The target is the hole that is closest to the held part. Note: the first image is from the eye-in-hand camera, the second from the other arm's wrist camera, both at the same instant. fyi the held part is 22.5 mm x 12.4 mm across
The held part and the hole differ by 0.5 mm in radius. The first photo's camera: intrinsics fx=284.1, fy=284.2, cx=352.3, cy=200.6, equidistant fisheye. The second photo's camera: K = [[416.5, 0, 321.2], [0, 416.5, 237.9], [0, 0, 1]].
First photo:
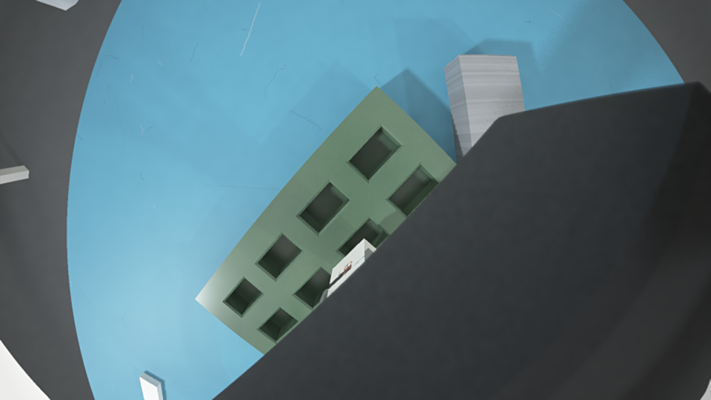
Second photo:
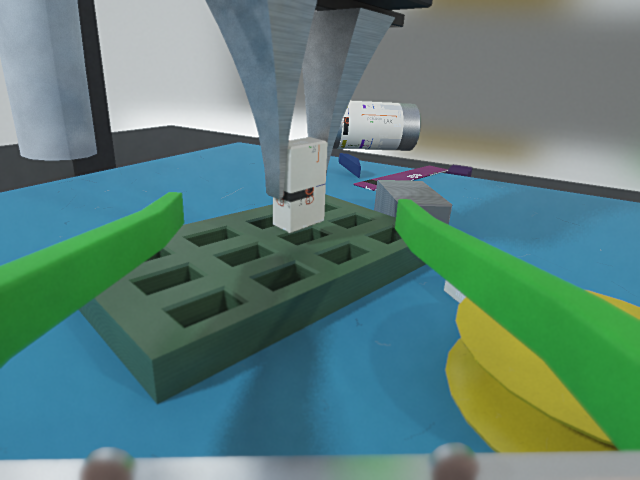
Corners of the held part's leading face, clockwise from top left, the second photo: [275, 226], [306, 215], [321, 221], [290, 233]
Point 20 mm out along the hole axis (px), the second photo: [307, 197]
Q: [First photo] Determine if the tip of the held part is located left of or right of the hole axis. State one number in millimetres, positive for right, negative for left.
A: -3
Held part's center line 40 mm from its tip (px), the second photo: [300, 142]
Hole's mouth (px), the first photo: [363, 243]
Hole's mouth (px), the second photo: [305, 234]
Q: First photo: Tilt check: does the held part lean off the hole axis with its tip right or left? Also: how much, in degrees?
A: Right, 1°
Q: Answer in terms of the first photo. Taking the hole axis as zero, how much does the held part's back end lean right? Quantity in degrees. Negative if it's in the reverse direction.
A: -1
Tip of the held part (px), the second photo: [299, 224]
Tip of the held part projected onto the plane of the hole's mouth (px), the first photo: [357, 255]
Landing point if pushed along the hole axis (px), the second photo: [298, 239]
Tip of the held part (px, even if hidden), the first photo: [357, 261]
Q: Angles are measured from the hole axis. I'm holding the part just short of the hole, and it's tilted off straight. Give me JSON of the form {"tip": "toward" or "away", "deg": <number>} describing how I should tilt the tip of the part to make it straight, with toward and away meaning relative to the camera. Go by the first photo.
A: {"tip": "away", "deg": 3}
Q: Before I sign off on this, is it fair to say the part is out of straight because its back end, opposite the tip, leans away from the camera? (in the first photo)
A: Yes
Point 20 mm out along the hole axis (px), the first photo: [364, 258]
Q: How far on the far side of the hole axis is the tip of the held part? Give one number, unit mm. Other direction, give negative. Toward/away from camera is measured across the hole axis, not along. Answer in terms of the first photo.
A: +6
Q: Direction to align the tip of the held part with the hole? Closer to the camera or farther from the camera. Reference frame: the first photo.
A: Closer
